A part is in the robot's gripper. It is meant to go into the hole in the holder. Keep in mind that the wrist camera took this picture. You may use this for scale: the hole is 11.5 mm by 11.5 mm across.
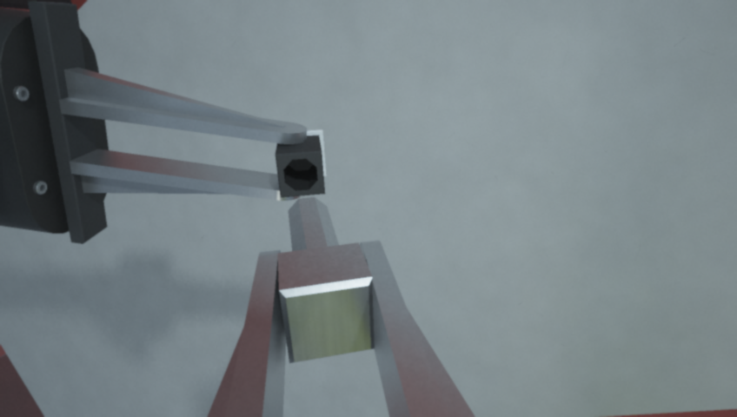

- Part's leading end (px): [308, 215]
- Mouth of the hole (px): [300, 174]
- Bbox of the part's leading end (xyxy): [288, 197, 327, 233]
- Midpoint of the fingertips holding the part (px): [322, 265]
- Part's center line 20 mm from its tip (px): [315, 249]
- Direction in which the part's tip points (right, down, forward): [-0.19, -0.39, 0.90]
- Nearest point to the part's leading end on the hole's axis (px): [300, 208]
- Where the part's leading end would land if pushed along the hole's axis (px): [306, 181]
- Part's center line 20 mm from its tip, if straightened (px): [309, 248]
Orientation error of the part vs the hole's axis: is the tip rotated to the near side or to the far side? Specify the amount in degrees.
Near side, 1°
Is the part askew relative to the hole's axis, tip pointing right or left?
Left
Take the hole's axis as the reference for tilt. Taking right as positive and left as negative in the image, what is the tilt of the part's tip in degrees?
-4°
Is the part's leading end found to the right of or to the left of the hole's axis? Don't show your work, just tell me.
Right
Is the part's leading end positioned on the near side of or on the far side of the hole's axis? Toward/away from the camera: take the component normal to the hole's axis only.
Far side
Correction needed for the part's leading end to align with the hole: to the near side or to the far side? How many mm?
Near side, 2.4 mm
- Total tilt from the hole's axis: 4°
